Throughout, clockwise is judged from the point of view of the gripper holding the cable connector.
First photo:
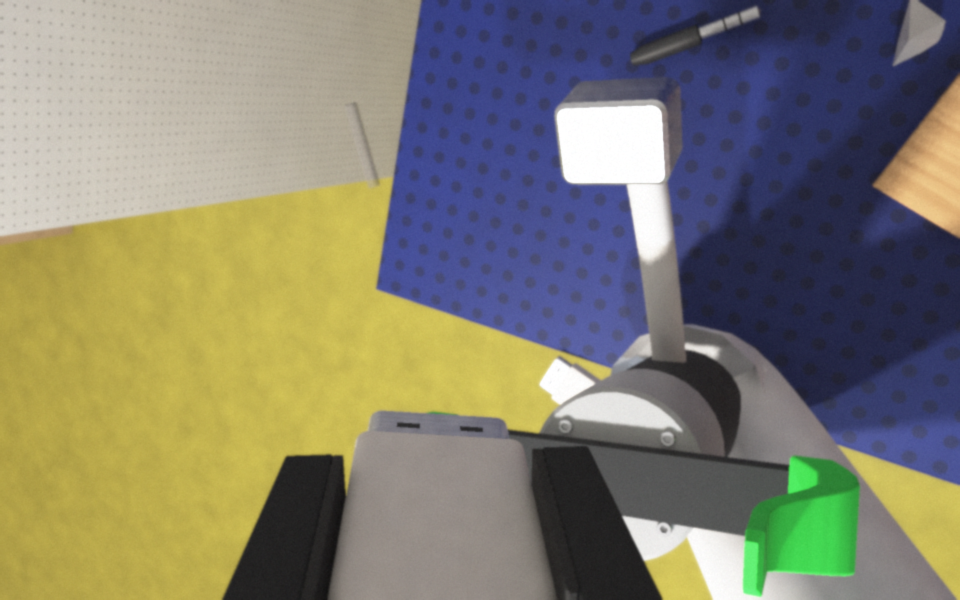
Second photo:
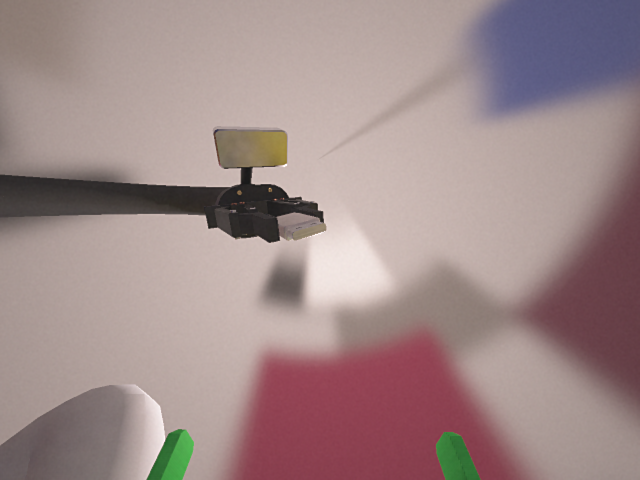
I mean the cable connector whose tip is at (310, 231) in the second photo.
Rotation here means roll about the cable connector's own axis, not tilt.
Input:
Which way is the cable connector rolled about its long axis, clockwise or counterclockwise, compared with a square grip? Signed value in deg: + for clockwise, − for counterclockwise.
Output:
6
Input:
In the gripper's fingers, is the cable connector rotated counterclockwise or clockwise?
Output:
Clockwise
